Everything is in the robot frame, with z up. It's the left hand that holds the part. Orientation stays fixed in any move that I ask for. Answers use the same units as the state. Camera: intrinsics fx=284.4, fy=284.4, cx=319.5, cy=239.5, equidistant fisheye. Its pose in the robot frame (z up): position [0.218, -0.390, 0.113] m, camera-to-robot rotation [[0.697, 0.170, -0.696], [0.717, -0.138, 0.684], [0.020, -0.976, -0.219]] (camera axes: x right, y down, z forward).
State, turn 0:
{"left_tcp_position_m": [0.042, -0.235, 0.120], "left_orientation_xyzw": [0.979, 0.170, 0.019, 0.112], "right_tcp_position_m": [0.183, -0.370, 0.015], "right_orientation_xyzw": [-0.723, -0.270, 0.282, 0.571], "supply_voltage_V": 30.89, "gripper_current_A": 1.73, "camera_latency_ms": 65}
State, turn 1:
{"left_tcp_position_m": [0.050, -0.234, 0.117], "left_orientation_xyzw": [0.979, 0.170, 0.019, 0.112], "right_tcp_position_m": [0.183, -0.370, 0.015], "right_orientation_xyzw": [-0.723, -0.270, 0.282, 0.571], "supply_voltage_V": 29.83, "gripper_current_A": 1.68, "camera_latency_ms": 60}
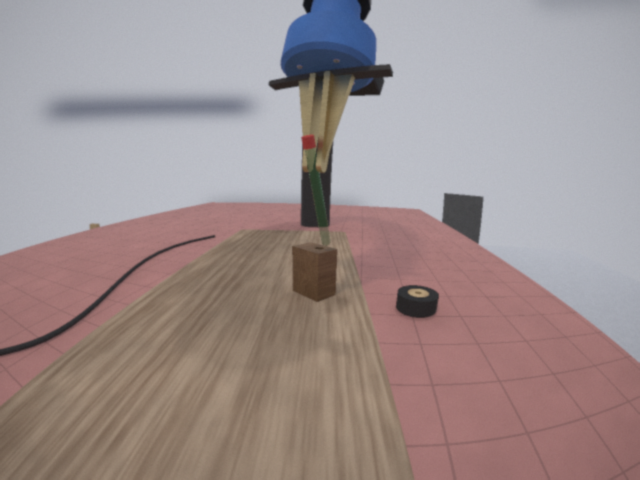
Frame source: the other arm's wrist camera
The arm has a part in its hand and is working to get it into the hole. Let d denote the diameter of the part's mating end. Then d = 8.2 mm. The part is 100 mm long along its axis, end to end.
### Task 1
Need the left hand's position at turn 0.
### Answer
[0.042, -0.235, 0.120]

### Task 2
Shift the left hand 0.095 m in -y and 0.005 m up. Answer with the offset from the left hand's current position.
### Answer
[0.000, -0.095, 0.005]

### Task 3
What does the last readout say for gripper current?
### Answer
1.68 A
